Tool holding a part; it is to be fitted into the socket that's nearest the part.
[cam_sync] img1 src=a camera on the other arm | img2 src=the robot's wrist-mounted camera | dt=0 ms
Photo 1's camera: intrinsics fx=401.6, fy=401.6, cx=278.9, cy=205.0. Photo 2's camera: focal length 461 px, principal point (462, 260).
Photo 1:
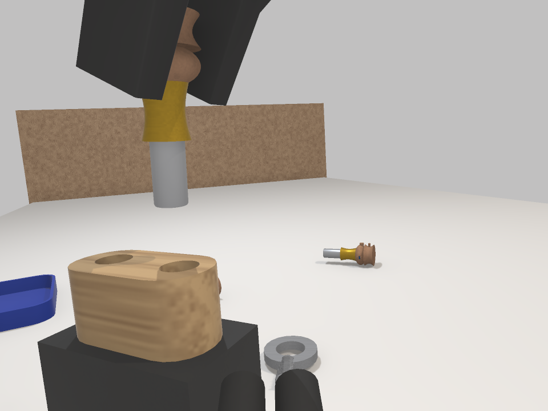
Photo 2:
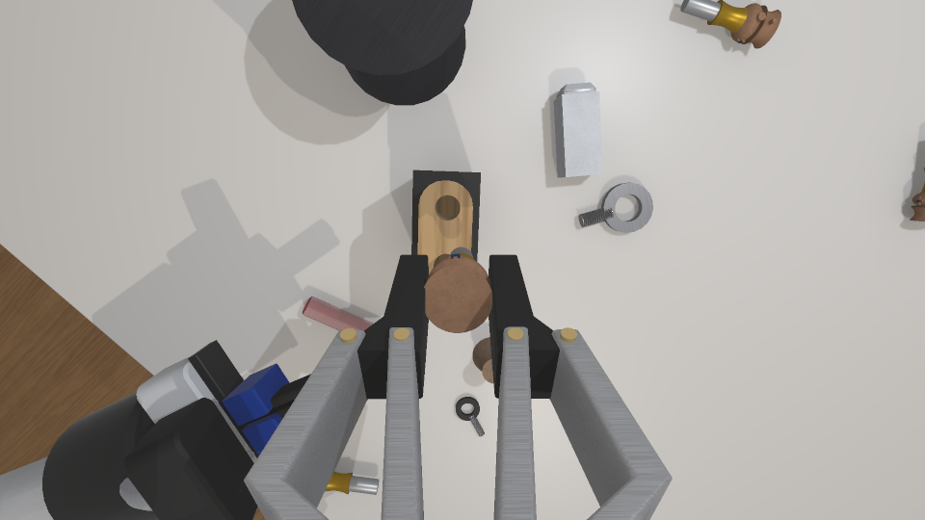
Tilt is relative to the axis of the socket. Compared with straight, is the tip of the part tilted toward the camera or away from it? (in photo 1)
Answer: The tip is tilted 5° away from the camera.
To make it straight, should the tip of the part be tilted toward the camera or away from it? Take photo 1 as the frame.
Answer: The tip should be tilted 5° toward the camera.
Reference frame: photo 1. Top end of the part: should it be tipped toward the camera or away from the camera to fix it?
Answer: away
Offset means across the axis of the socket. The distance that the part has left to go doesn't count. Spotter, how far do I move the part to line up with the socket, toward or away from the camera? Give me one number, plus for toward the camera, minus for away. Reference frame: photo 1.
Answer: +9.6 mm
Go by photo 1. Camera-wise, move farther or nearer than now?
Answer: Nearer
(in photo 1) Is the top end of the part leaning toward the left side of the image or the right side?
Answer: Right side
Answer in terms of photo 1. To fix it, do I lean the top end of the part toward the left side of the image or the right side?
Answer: Left side
